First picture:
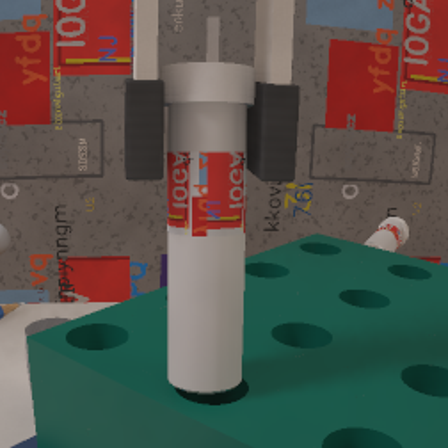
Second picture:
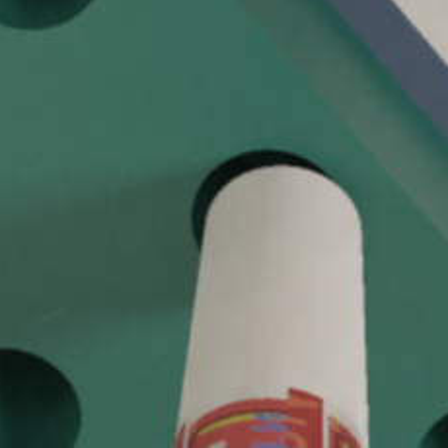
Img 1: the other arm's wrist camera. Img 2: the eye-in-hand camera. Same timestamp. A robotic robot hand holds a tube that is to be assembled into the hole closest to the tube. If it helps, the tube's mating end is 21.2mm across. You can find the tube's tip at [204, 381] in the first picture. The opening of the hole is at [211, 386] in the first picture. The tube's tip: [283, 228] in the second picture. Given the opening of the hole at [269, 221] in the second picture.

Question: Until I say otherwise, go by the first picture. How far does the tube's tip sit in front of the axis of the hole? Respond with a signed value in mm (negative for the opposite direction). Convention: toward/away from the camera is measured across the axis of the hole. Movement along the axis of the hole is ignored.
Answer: 0.2

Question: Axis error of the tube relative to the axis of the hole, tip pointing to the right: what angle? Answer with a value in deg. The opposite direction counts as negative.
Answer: 2
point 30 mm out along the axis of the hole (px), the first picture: [215, 289]
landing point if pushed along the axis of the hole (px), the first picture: [204, 386]
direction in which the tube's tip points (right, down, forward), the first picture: [0.00, 0.97, 0.26]
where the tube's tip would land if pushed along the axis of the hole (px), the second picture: [283, 223]
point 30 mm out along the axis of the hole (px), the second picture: [259, 337]

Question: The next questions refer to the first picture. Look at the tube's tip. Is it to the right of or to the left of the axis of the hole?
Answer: left

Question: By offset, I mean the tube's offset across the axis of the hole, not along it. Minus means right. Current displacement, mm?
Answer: 2.0 mm
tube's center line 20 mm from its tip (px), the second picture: [278, 322]
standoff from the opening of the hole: 1.5 mm

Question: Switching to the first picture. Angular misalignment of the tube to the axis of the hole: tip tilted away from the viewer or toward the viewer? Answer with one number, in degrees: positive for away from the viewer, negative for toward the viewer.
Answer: -8

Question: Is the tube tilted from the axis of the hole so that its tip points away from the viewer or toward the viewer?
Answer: toward
